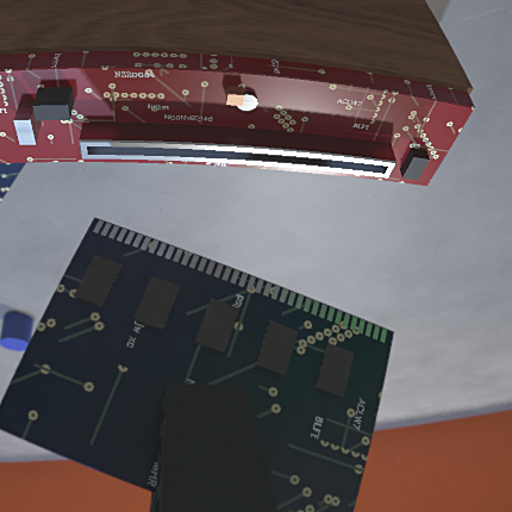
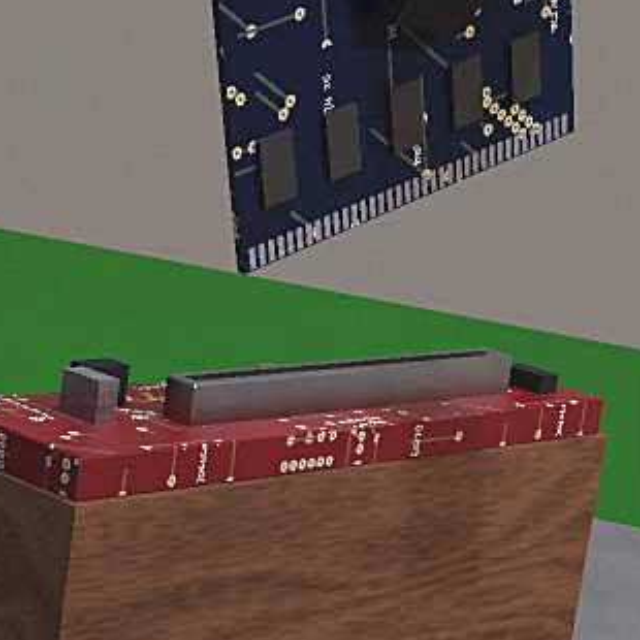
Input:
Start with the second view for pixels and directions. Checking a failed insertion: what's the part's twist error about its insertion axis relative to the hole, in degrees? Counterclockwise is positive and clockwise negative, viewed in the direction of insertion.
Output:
-4°
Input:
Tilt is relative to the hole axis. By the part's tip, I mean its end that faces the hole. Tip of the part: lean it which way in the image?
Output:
Left
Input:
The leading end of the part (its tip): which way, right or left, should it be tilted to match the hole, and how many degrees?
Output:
Left, 11°
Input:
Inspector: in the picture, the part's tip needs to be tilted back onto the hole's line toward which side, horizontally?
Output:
Left
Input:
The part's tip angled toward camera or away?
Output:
away
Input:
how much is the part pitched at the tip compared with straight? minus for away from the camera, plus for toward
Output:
-15°
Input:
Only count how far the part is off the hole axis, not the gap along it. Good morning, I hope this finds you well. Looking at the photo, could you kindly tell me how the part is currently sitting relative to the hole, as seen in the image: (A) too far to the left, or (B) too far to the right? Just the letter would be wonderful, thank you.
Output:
B
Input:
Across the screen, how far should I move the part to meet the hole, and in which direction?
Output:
6.4 mm to the left
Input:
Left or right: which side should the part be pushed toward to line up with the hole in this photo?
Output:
left
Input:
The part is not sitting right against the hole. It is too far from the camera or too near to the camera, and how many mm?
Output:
Too near to the camera, by 4.5 mm.
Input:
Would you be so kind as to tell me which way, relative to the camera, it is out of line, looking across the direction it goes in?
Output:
Toward the camera
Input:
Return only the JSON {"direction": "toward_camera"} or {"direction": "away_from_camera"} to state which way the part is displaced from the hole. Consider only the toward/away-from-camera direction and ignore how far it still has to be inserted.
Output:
{"direction": "toward_camera"}
